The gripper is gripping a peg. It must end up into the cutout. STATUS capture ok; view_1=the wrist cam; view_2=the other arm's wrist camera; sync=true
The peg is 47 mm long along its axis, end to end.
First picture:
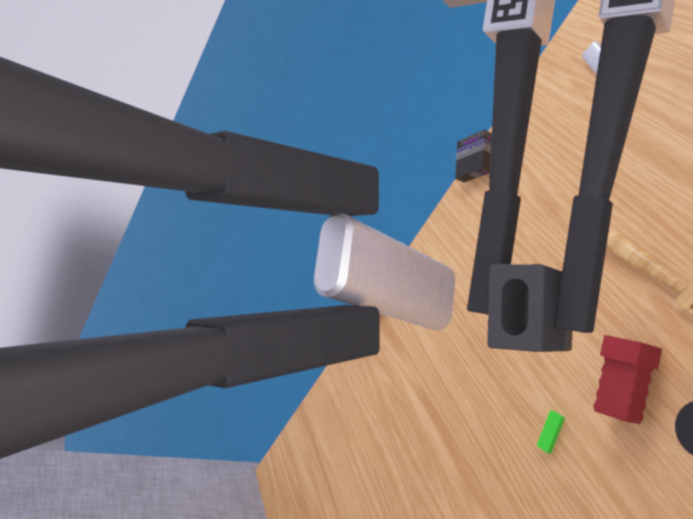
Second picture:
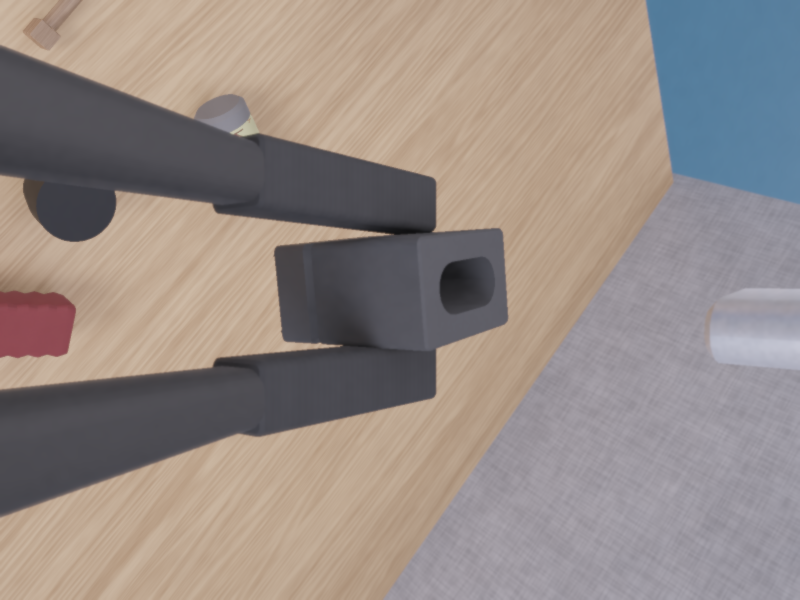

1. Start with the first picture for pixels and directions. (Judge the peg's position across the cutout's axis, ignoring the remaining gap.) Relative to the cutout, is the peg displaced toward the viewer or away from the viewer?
Away from the viewer
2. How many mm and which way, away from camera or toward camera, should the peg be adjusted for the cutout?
5.2 mm toward the camera.
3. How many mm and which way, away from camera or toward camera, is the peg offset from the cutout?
5.2 mm away from the camera.
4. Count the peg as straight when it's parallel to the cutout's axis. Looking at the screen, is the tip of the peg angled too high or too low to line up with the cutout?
Too low
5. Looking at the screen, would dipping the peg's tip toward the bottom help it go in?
No
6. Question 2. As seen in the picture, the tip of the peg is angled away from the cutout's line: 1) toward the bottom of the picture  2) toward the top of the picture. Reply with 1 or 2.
1
